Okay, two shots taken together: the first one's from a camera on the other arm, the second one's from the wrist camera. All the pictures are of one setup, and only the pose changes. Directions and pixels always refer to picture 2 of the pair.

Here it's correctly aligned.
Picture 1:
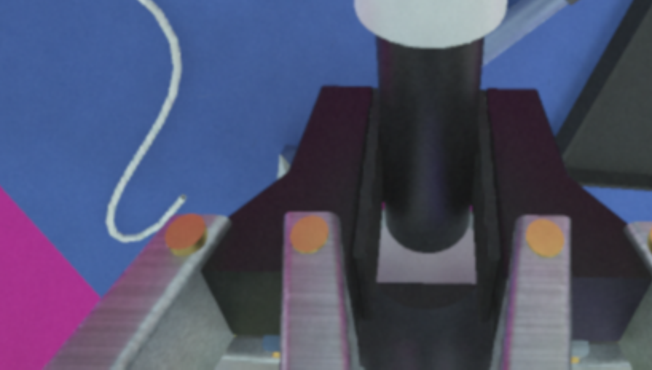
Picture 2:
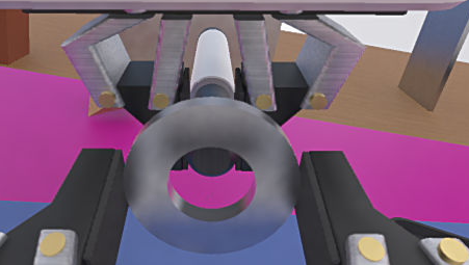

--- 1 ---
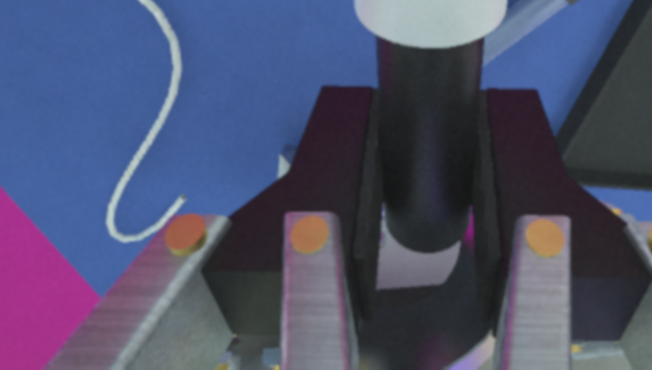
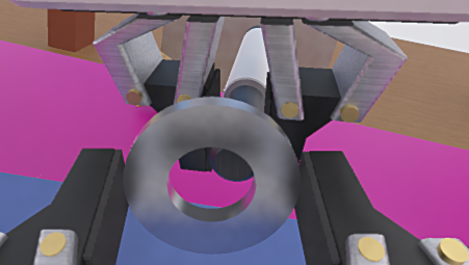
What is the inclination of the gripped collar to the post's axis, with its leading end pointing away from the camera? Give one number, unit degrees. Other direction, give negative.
3
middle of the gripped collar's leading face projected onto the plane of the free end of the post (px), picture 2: x=215, y=160

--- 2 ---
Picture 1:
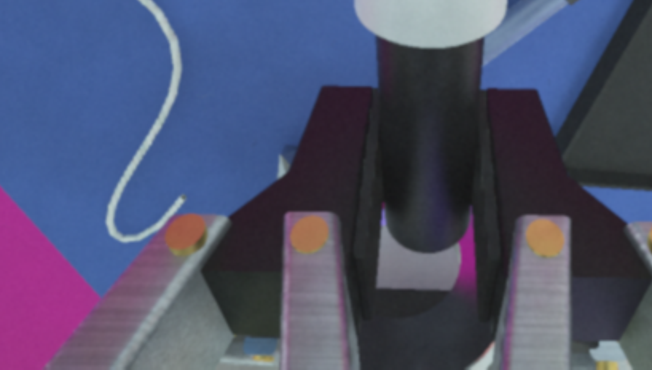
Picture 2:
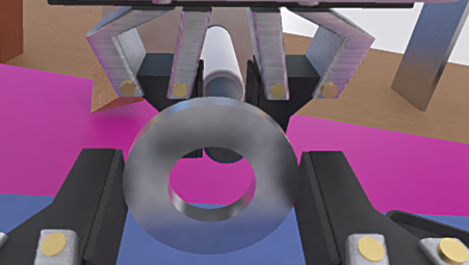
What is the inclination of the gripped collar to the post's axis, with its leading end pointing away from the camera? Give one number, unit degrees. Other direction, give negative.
0
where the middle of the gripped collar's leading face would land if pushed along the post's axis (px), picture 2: x=210, y=149

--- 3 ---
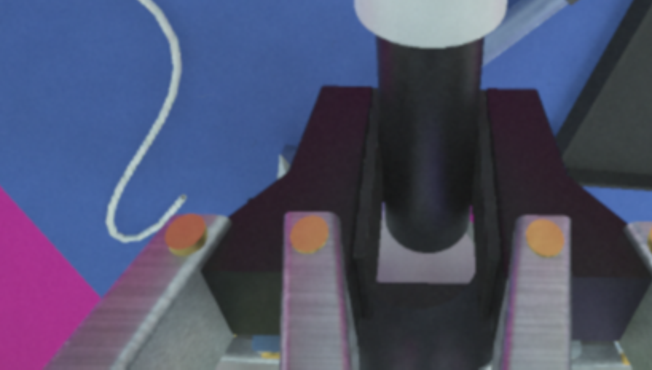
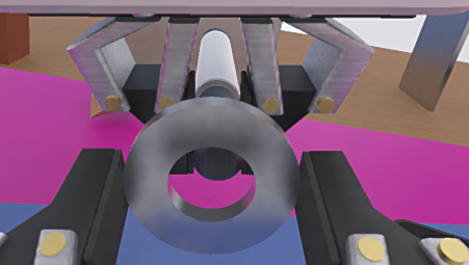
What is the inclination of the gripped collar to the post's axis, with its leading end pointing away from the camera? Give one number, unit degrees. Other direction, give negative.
0
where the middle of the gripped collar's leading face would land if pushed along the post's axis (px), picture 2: x=211, y=161

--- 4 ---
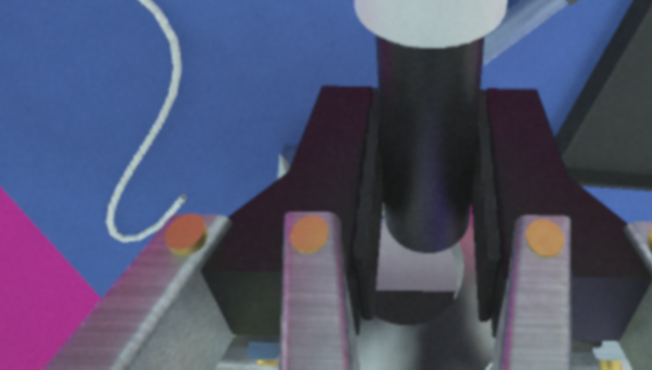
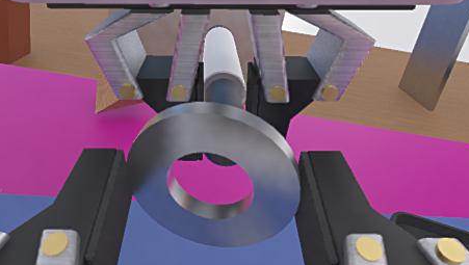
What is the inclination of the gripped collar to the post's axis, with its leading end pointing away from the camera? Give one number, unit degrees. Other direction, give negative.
-8
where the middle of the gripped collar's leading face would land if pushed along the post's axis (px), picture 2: x=213, y=150

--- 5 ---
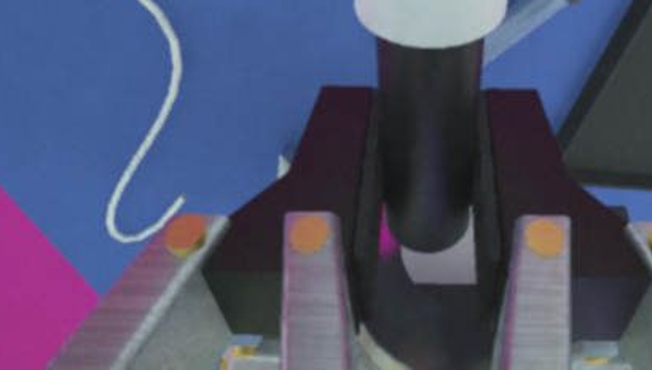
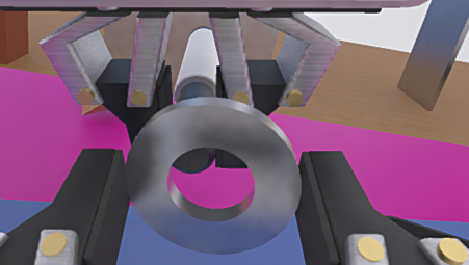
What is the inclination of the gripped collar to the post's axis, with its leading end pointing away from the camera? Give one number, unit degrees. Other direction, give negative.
-1
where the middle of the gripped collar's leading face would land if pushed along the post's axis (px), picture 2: x=212, y=157
